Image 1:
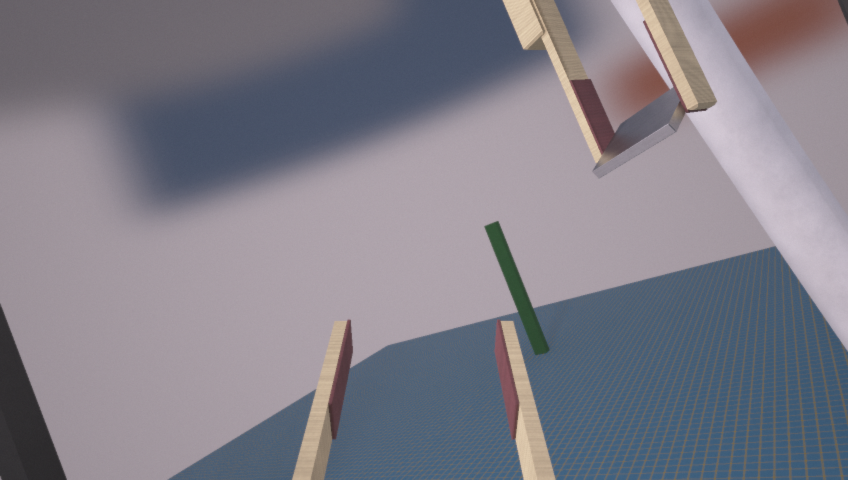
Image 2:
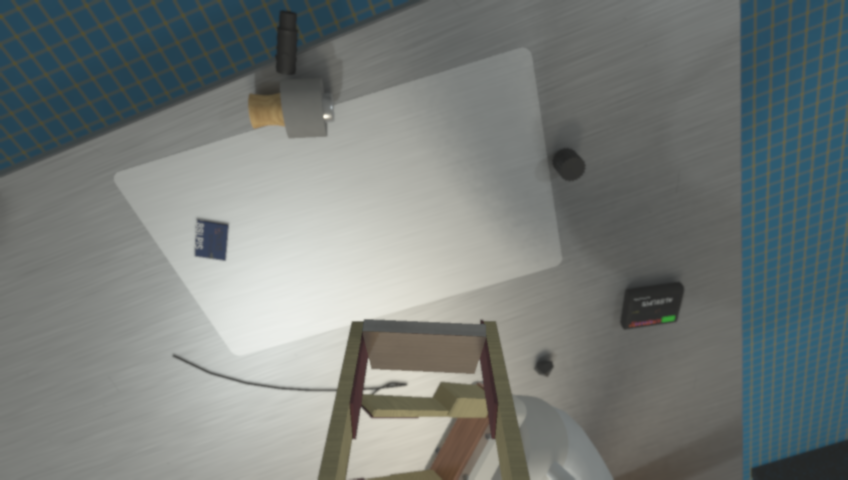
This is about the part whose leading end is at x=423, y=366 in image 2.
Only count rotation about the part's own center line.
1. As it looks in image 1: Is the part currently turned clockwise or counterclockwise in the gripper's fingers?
counterclockwise

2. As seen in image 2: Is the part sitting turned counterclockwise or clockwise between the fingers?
clockwise

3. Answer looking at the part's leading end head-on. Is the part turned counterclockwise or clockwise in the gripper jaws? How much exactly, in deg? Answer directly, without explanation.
2.5° counterclockwise
